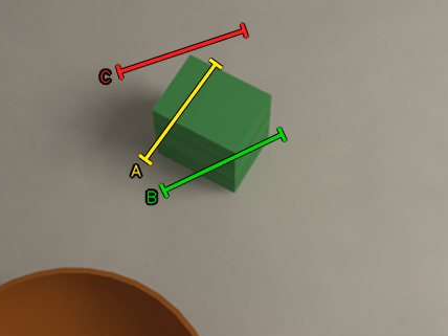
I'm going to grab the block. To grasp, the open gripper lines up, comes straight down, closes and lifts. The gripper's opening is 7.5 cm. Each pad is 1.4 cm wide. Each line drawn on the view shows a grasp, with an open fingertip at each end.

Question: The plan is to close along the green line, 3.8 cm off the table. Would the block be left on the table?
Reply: Yes.
